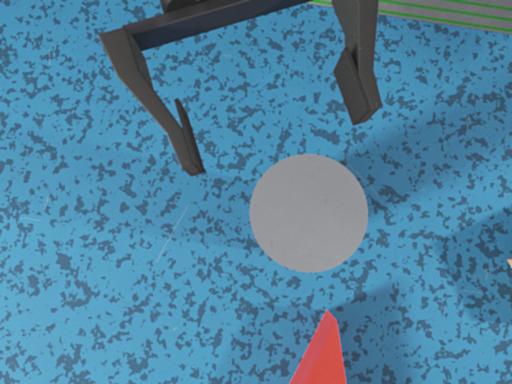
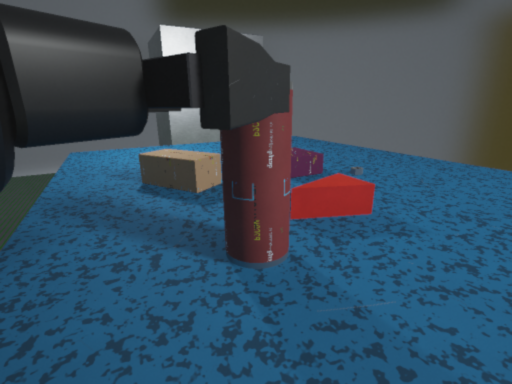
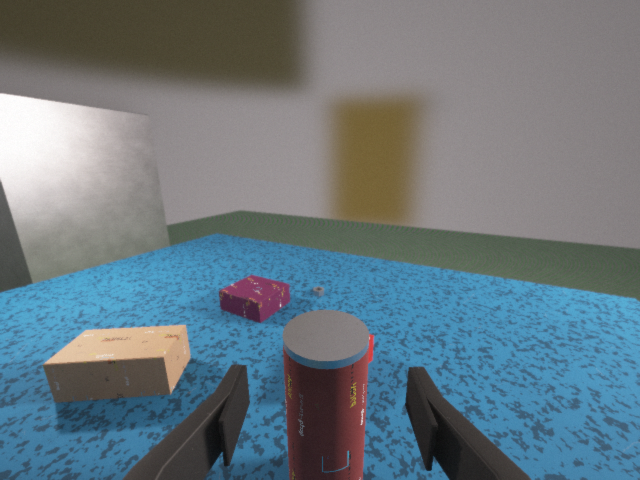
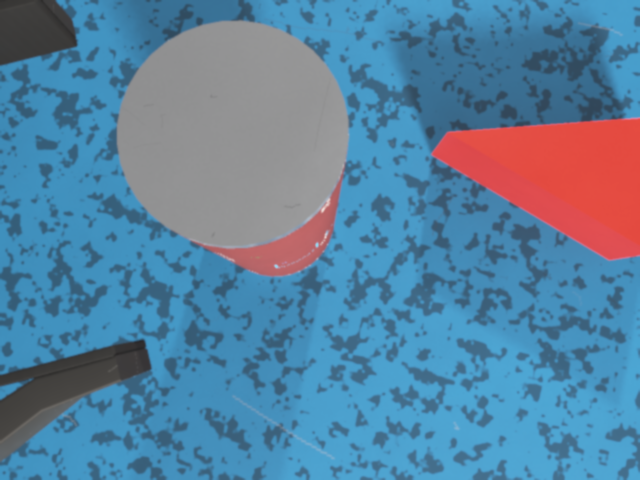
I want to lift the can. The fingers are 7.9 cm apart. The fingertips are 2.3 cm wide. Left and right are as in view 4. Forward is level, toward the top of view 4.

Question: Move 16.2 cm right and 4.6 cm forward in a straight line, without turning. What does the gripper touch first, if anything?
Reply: The can
